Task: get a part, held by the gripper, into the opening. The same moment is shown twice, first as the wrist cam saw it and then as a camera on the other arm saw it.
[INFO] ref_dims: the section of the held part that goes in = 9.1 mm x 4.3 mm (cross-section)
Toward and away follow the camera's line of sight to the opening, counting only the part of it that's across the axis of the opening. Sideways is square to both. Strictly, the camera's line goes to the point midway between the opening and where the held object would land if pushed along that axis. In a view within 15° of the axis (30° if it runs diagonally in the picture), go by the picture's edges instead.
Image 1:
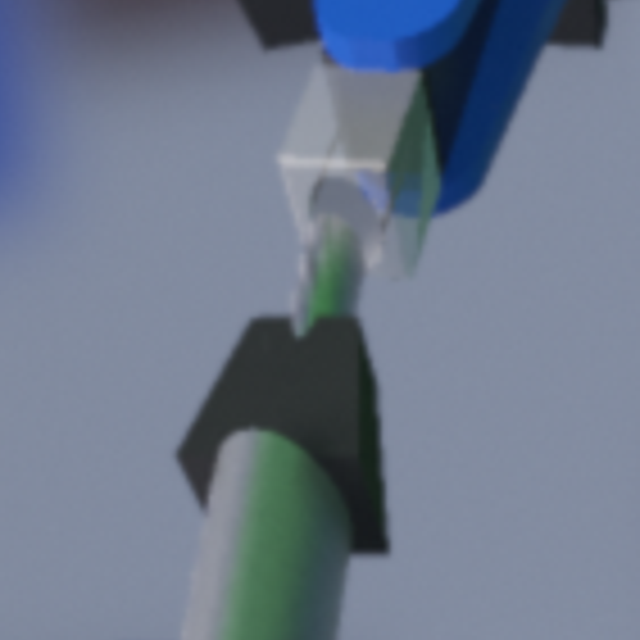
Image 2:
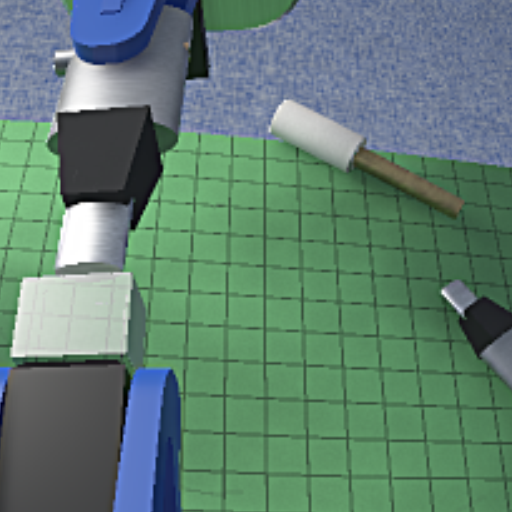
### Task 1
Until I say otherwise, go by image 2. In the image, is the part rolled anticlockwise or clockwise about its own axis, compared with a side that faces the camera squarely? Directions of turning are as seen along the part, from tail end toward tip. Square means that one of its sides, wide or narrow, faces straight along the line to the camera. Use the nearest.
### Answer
clockwise
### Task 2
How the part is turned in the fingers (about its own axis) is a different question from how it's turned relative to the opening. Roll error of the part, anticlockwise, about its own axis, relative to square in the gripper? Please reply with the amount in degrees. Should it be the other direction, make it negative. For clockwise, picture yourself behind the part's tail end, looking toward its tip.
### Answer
0.0
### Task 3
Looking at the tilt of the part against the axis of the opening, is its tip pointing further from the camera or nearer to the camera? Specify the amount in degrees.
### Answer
nearer, 5.0 degrees
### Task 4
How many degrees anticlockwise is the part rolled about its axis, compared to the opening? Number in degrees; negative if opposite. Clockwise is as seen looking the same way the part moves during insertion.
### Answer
0.0
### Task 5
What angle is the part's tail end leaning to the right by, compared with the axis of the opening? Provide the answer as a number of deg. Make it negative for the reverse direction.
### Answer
1.9
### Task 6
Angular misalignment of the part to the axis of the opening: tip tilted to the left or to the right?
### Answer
left
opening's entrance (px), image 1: [346, 223]
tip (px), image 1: [337, 250]
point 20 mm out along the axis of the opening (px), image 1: [277, 434]
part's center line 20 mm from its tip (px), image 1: [293, 469]
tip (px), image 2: [88, 272]
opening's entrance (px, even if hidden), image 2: [86, 291]
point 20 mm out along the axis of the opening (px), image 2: [102, 164]
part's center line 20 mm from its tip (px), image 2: [108, 157]
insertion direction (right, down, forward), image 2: [0.05, 0.88, -0.48]
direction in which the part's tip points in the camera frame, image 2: [0.04, 0.83, -0.56]
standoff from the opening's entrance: 2.8 mm
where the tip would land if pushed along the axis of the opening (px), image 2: [85, 291]
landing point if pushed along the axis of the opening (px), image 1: [346, 223]
